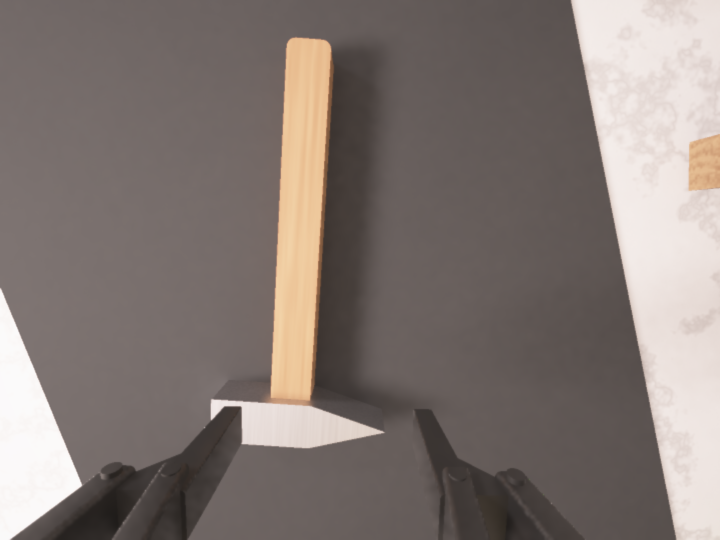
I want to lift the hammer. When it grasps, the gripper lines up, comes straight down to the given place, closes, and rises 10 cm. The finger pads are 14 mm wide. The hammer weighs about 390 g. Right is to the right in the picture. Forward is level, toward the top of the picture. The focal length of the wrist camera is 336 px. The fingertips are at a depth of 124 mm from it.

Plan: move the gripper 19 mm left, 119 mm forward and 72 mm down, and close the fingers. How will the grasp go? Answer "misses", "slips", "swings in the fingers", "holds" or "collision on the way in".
swings in the fingers

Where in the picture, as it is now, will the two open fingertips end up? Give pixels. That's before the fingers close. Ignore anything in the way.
(244, 141) and (360, 143)

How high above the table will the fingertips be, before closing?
8 mm
